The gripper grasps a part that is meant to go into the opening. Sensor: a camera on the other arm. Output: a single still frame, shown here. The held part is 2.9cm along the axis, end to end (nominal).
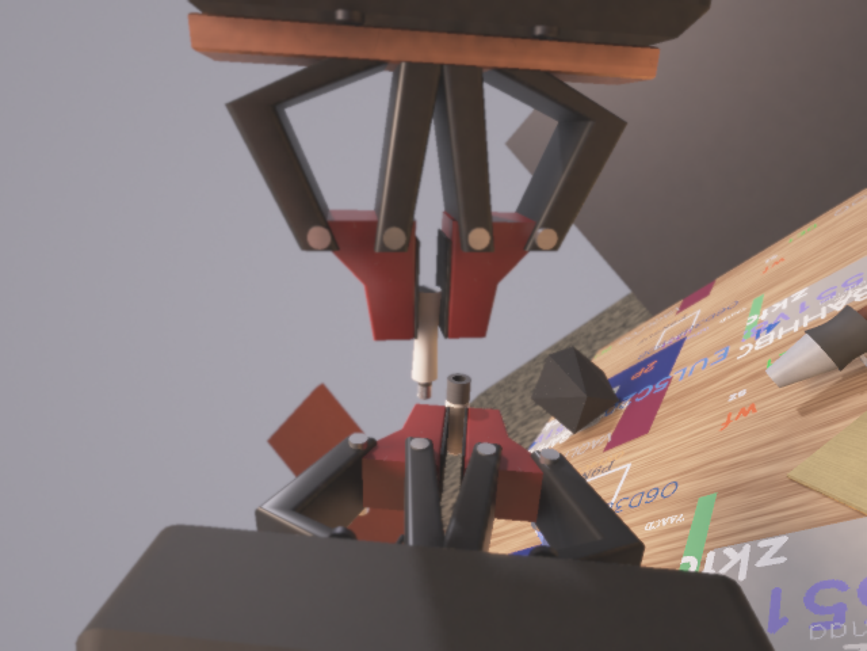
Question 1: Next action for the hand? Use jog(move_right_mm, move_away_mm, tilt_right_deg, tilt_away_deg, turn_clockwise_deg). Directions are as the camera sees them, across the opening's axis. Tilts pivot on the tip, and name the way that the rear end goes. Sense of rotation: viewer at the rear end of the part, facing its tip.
jog(9.1, 15.8, 0, 0, 0)

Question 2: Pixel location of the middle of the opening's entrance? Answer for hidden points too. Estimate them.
(459, 378)

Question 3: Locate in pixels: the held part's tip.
(424, 396)

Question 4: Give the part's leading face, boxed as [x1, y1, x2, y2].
[417, 393, 431, 400]

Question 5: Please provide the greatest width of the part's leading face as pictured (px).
14

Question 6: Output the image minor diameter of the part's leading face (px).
7

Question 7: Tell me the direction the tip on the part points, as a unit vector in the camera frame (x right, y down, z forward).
[-0.04, 0.93, 0.36]
